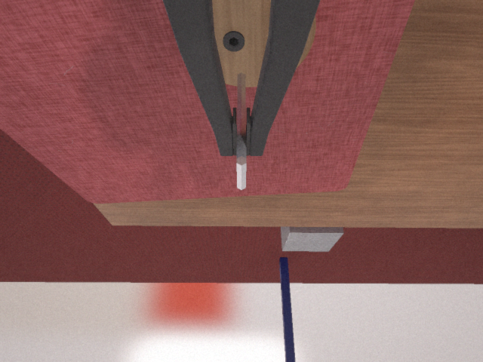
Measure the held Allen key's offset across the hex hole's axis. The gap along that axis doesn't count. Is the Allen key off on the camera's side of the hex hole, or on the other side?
the other side

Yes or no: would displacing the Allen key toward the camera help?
Yes

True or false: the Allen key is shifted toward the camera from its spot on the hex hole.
False

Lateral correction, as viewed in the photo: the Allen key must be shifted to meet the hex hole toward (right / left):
Left

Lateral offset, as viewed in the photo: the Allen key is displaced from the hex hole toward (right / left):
Right

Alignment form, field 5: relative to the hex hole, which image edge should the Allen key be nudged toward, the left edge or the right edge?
Left edge
